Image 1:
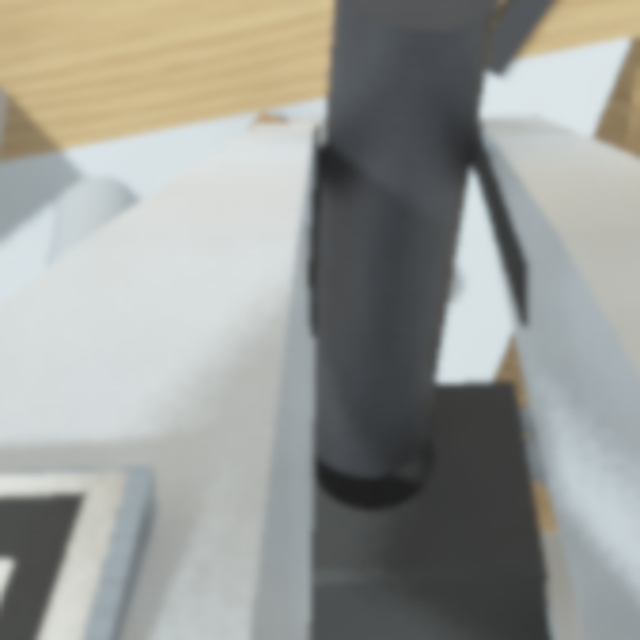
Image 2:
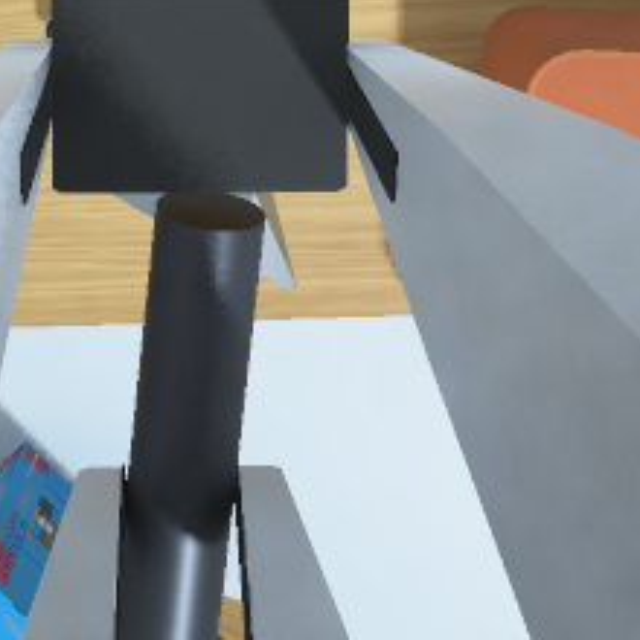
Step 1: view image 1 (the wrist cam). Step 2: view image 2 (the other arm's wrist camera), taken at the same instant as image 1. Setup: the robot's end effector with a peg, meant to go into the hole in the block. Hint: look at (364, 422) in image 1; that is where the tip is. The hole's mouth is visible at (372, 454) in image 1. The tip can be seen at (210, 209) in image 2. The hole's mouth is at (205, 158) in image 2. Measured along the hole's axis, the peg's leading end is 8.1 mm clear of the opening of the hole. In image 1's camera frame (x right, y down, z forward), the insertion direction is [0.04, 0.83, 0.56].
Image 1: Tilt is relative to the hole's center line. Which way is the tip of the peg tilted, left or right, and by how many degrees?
Left, 6 degrees
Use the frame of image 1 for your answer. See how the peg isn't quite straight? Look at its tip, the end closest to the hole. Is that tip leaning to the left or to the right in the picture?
Left
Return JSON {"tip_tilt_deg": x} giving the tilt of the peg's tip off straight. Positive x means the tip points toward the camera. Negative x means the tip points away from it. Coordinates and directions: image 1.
{"tip_tilt_deg": 2}
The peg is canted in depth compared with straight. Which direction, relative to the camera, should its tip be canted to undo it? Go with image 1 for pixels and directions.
Away from the camera
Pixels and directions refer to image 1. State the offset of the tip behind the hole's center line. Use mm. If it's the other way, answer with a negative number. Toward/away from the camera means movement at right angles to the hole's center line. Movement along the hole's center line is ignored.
-0.6
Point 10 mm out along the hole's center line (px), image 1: (370, 409)
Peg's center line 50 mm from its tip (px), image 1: (398, 140)
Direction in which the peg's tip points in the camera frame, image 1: [-0.07, 0.84, 0.53]
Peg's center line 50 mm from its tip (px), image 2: (179, 501)
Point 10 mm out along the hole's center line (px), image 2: (205, 219)
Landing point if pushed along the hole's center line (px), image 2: (210, 159)
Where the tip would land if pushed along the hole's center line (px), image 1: (366, 458)
